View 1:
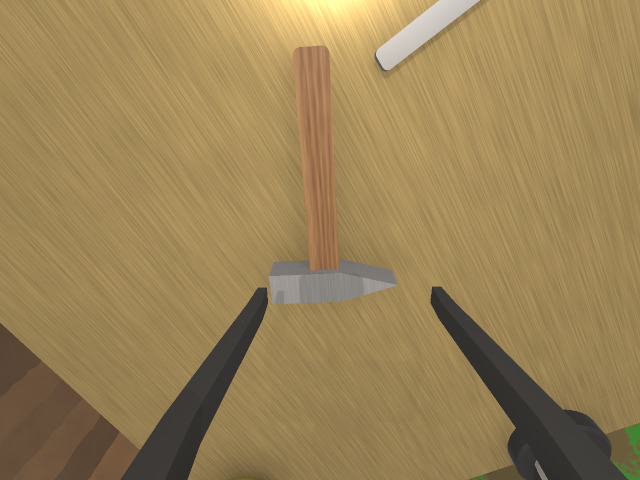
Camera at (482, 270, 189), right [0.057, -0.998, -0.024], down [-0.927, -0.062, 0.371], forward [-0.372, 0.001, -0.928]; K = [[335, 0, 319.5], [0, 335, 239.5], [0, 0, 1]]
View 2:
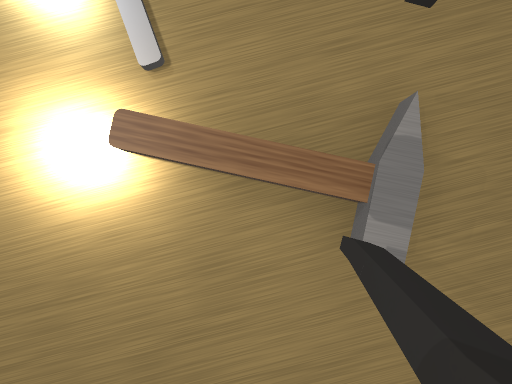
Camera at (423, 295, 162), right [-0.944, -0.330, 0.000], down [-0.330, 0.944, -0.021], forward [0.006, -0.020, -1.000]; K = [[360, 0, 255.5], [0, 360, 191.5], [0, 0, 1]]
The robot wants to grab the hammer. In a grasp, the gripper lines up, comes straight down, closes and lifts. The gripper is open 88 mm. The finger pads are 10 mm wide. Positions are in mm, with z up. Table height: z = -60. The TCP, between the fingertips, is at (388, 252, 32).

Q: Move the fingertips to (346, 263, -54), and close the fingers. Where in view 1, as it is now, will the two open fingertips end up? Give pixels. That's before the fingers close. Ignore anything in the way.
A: (272, 283) and (378, 283)

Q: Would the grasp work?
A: No
